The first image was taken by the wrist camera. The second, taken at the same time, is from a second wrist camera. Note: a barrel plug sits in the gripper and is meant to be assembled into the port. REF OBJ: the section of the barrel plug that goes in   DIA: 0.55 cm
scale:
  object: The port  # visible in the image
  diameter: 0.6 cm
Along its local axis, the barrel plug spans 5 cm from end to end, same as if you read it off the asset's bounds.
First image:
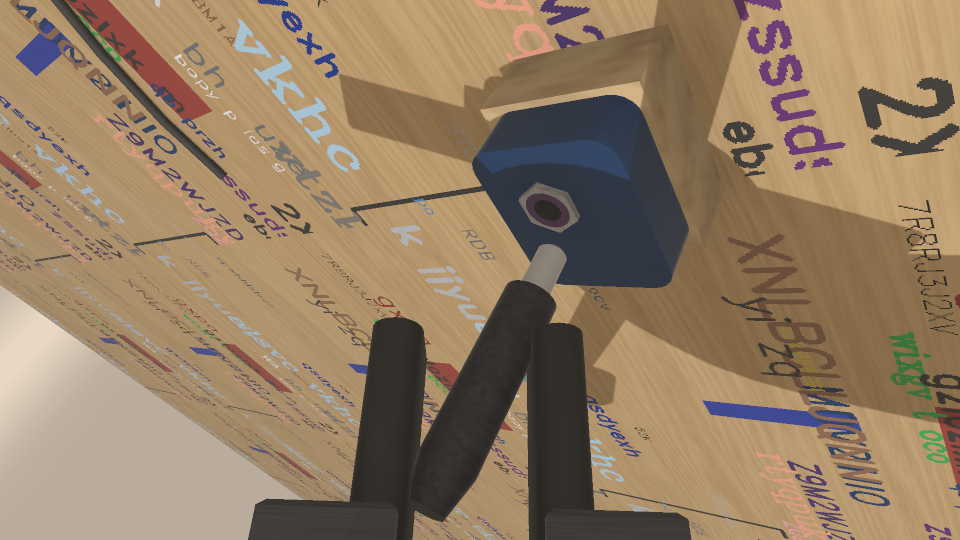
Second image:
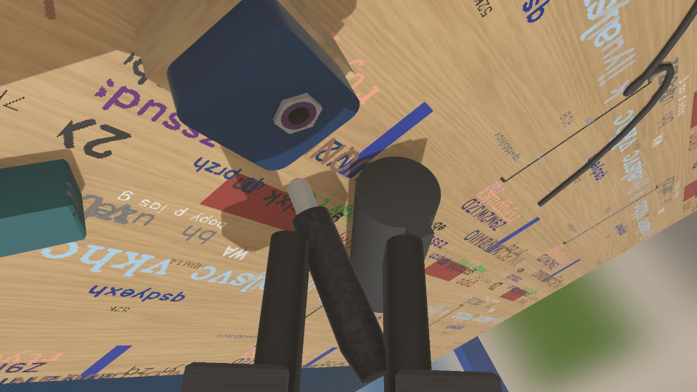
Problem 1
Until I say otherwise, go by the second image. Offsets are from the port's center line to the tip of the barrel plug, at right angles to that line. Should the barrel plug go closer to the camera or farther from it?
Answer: Closer

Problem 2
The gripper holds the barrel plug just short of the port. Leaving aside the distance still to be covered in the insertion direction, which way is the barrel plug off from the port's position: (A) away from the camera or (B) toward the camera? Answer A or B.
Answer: A

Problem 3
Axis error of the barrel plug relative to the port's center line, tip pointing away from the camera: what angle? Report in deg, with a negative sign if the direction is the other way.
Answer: -1
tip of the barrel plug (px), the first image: (553, 251)
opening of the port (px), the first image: (547, 210)
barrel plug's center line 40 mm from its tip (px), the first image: (455, 448)
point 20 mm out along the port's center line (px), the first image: (507, 285)
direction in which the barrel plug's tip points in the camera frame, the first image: [0.43, -0.74, 0.52]
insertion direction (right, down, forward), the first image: [0.43, -0.75, 0.51]
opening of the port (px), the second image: (298, 116)
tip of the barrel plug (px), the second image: (296, 183)
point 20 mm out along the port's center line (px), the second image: (326, 174)
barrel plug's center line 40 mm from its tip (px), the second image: (357, 330)
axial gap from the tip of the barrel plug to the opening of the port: 14 mm
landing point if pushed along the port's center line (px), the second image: (278, 142)
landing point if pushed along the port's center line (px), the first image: (581, 196)

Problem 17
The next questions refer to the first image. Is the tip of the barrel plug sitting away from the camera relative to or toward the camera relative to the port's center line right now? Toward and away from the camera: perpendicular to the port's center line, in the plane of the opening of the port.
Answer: toward

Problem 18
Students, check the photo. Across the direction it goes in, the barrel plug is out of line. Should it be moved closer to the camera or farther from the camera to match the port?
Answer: Farther
